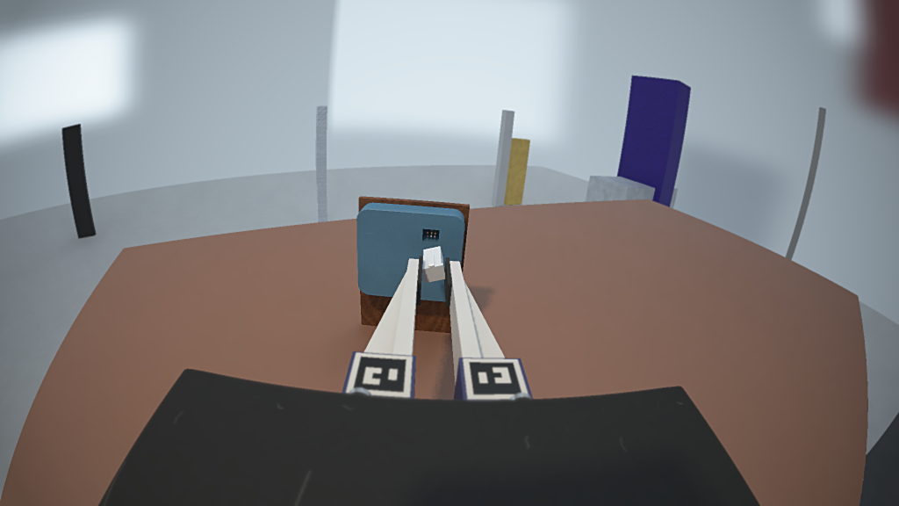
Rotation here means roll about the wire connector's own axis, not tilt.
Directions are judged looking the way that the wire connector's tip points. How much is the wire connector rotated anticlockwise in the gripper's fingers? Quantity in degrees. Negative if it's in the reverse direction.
+17
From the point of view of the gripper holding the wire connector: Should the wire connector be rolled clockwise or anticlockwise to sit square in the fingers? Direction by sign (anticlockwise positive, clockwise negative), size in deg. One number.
-17
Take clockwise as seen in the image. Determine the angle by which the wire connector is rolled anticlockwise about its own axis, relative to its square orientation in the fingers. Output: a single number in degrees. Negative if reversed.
+17
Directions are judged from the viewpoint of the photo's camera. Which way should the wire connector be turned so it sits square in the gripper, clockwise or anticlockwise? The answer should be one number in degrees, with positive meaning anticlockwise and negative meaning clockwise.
-17
